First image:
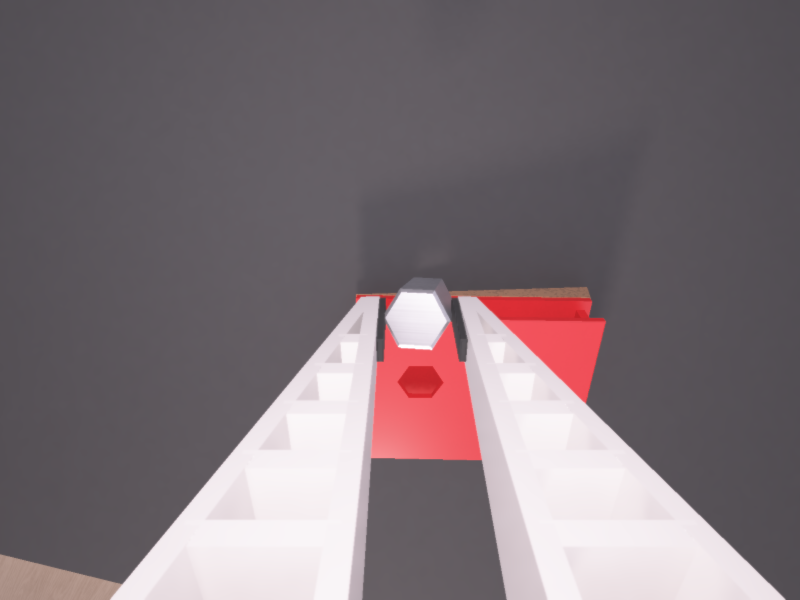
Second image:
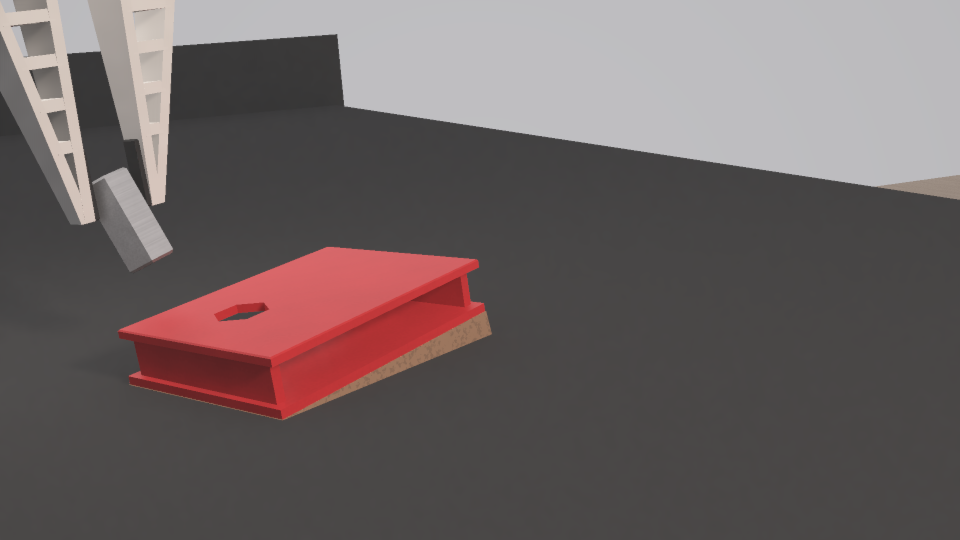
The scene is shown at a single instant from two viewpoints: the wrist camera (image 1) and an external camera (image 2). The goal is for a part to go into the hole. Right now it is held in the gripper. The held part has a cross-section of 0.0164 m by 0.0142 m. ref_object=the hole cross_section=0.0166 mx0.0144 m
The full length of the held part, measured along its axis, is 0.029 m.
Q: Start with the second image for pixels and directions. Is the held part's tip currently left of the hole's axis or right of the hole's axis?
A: Left
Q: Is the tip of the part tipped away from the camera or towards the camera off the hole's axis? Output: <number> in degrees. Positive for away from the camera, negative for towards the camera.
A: -12.9
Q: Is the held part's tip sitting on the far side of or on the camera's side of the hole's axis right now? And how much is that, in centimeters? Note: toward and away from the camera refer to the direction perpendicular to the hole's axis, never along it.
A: Far side, 3.26 cm
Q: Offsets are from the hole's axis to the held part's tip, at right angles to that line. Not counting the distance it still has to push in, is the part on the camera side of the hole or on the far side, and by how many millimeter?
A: On the far side, 32.6 mm.
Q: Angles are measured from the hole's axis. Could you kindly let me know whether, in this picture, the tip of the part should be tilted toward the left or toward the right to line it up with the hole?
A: The tip should be tilted toward the left.
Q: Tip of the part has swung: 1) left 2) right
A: 2
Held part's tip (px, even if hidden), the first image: [427, 301]
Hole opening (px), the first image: [420, 382]
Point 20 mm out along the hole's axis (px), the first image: [421, 422]
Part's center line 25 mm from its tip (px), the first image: [417, 316]
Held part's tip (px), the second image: [152, 263]
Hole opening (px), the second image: [241, 311]
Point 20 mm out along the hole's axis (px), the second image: [227, 243]
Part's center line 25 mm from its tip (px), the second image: [110, 190]
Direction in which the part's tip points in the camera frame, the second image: [0.47, 0.87, 0.13]
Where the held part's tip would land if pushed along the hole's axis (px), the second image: [160, 298]
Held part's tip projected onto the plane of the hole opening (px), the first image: [426, 284]
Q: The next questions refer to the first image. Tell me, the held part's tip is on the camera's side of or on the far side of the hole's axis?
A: Camera's side
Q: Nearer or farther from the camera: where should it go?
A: farther
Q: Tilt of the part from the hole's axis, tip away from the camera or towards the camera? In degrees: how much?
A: Away, 20.7°
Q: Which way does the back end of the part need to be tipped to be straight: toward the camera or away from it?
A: The back end needs to be tipped away from the camera.
